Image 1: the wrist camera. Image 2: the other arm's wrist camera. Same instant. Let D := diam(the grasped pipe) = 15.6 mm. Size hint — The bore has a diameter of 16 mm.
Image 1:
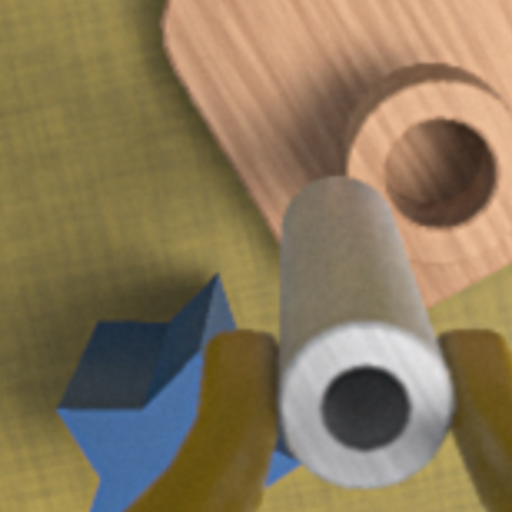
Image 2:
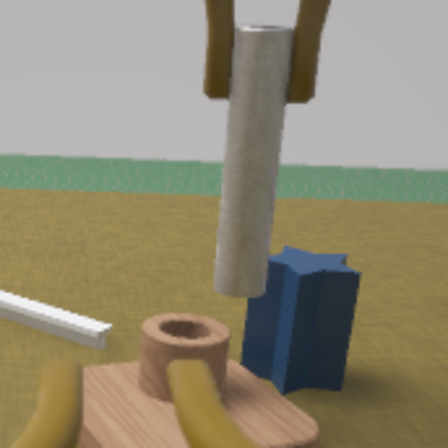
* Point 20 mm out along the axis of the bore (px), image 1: (452, 205)
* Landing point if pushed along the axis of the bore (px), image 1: (336, 212)
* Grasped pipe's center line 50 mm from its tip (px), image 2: (255, 121)
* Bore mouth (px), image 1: (439, 174)

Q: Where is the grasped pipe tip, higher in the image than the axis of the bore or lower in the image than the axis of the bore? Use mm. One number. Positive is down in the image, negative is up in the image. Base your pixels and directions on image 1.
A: 5.5
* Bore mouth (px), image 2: (186, 328)
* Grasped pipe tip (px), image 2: (239, 288)
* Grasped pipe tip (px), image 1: (338, 232)
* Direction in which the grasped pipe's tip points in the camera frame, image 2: [-0.03, 0.92, 0.40]

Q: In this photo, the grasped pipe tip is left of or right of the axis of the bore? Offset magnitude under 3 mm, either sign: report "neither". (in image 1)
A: Left

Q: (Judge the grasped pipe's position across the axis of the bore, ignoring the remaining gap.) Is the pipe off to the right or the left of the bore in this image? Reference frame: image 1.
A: The left

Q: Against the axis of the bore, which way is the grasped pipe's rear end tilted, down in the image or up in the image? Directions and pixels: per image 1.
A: Up
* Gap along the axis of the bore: 12.2 mm
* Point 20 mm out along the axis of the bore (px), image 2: (192, 265)
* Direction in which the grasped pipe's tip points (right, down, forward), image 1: [-0.01, -0.25, 0.97]
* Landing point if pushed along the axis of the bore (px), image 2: (234, 326)
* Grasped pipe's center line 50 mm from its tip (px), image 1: (353, 332)

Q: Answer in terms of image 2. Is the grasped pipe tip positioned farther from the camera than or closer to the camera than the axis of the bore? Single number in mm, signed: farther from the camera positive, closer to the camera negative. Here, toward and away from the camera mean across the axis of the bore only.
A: 5.7

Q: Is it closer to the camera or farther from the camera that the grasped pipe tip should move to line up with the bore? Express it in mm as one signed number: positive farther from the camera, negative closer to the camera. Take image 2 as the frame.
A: -5.7
